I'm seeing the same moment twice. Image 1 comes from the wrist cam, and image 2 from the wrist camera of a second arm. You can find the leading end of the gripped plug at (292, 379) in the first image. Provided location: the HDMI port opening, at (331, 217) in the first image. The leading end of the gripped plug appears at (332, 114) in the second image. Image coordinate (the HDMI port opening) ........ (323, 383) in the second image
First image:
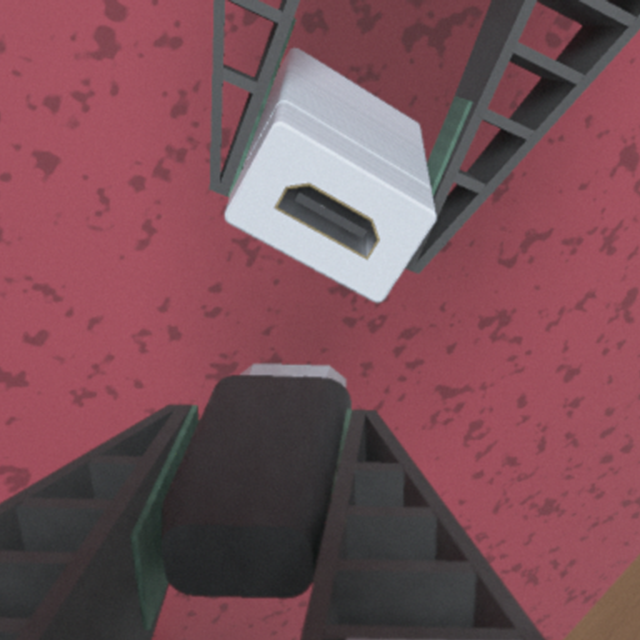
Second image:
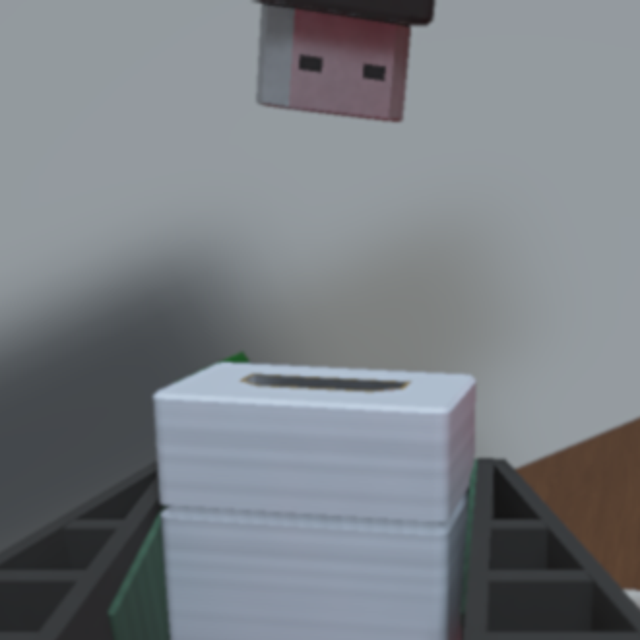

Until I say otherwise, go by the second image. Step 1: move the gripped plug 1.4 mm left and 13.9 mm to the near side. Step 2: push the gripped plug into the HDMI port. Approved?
Not yet. Swing the gripped plug's rear end 5 degrees left and 3 degrees to the far side, pivoting on its tip. Turn it 31 degrees clockwise, as seen from its rear end. Then make that move, and slide it straight in.
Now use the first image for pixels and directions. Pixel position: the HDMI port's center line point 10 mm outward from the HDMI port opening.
(330, 245)
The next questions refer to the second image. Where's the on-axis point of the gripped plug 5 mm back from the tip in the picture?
(336, 59)
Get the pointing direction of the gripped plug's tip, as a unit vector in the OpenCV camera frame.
[-0.13, 0.93, 0.34]
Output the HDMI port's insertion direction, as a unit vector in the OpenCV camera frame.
[-0.03, 0.95, 0.30]
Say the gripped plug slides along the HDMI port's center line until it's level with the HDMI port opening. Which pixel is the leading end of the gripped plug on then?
(337, 358)
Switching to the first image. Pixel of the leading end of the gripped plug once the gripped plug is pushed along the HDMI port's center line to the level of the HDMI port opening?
(300, 300)
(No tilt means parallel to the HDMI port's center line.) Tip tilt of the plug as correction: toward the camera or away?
As correction, the tip should be tilted 4° toward the camera.
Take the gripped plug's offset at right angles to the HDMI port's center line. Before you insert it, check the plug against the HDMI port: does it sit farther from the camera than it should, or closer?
Farther
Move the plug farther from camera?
No
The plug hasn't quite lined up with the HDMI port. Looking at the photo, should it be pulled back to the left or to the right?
It should be pulled back to the right.
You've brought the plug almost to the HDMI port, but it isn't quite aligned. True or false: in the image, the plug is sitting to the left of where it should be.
True
